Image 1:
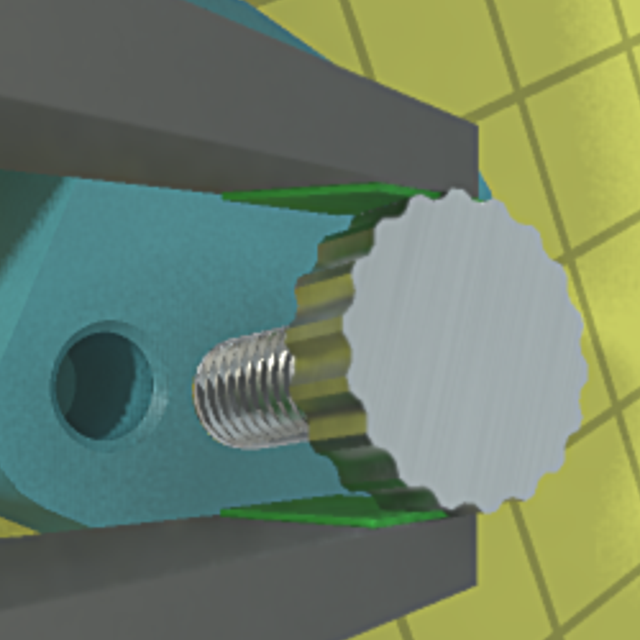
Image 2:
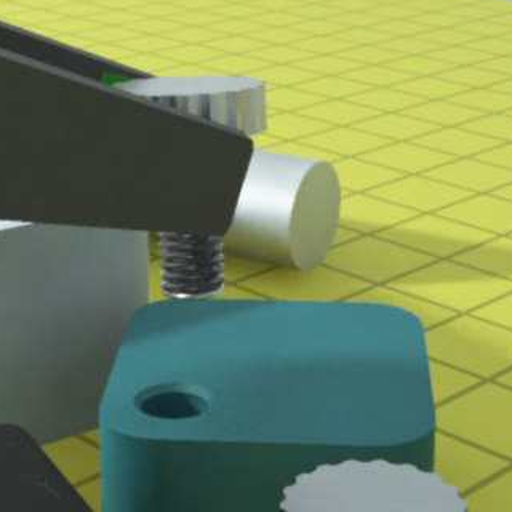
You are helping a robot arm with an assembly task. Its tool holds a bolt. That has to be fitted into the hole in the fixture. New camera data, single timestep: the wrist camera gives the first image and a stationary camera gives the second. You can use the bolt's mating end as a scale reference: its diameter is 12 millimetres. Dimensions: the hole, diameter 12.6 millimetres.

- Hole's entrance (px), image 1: (111, 386)
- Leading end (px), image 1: (237, 394)
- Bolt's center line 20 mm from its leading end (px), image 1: (351, 373)
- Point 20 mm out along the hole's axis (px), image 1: (204, 389)
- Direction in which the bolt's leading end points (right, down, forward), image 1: [-0.65, 0.12, 0.75]
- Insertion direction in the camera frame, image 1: [-0.66, 0.00, 0.75]
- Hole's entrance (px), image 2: (175, 400)
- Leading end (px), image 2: (192, 291)
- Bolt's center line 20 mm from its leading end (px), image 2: (188, 183)
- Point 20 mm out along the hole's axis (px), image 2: (174, 298)
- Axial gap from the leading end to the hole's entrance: 21 mm
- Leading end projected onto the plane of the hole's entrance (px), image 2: (193, 398)
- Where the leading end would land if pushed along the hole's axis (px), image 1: (137, 391)
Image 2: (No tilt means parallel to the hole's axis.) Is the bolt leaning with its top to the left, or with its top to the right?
Top to the left
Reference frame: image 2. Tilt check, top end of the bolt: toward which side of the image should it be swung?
Right
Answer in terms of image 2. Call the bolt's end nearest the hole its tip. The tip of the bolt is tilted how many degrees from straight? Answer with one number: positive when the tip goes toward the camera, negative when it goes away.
+7°
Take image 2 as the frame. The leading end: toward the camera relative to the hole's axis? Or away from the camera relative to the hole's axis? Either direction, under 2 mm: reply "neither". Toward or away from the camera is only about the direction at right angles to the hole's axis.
neither
